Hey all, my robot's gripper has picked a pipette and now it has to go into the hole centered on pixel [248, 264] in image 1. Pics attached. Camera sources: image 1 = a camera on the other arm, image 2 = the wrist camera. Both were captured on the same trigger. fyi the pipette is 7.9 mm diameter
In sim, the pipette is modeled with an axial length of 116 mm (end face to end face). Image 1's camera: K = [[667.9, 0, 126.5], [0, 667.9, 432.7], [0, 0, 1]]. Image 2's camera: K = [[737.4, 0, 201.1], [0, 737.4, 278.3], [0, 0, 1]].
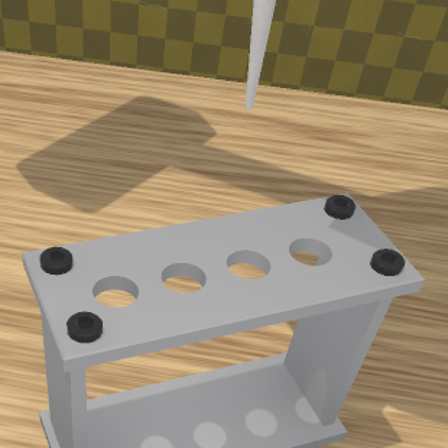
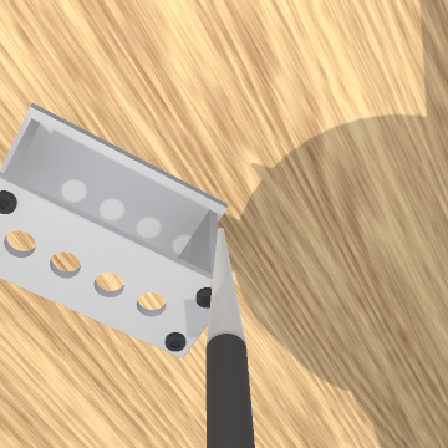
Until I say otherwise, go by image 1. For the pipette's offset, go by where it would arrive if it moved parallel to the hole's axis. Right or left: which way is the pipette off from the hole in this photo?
It's off to the left.
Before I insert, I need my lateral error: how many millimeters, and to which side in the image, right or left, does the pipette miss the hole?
6.3 mm, left
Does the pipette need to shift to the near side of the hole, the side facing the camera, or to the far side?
near
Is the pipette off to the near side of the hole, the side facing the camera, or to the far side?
far
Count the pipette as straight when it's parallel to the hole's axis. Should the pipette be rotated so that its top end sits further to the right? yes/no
yes
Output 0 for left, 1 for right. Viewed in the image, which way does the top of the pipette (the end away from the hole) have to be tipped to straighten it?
1
